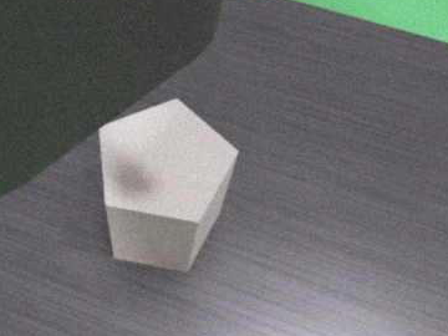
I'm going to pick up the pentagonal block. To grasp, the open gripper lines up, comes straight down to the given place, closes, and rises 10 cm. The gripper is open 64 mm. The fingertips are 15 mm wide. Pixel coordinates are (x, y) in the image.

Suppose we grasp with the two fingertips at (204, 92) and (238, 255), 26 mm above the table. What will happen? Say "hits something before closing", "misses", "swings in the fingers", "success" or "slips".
slips
